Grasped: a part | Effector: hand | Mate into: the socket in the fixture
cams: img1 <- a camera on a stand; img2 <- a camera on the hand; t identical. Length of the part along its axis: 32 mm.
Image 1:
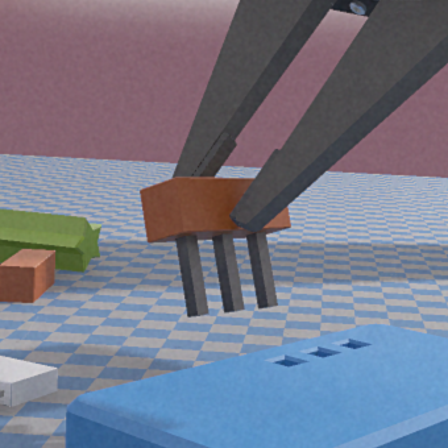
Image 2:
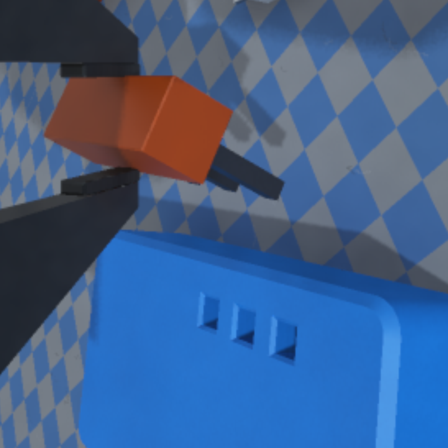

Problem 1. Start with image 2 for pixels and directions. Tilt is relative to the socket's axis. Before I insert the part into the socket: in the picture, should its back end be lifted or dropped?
Dropped

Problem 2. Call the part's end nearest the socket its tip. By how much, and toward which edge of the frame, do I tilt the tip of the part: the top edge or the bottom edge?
19° toward the top edge

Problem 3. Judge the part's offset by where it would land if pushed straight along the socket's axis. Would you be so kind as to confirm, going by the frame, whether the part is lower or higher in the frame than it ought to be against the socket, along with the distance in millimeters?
Higher, 26 mm

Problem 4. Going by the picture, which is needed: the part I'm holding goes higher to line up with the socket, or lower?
lower

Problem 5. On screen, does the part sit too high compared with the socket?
Yes

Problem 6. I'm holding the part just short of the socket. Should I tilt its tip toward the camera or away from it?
Toward the camera.

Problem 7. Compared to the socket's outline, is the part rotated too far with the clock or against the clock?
with

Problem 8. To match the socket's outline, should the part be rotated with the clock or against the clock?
against

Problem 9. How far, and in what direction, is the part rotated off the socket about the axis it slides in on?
2 degrees clockwise
